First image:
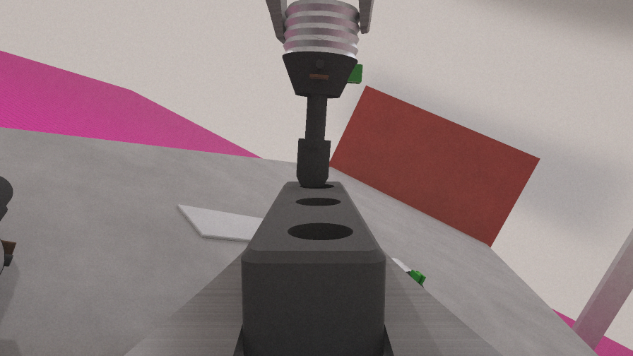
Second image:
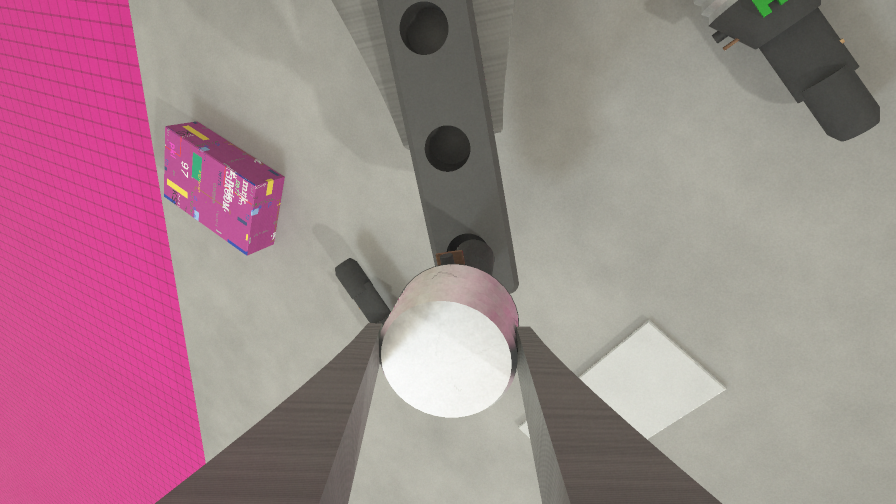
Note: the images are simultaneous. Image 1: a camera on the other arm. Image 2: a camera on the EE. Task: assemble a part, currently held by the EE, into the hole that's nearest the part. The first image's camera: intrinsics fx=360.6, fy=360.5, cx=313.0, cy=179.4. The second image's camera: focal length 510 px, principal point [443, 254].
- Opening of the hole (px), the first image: [317, 186]
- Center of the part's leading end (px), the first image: [311, 184]
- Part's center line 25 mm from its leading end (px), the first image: [315, 129]
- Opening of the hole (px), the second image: [468, 254]
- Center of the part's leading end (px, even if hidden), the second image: [475, 255]
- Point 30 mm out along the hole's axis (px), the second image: [464, 285]
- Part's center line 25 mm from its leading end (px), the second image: [467, 280]
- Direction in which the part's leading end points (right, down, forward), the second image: [0.15, -0.32, 0.94]
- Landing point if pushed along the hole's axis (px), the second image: [475, 255]
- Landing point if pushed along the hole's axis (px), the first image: [311, 185]
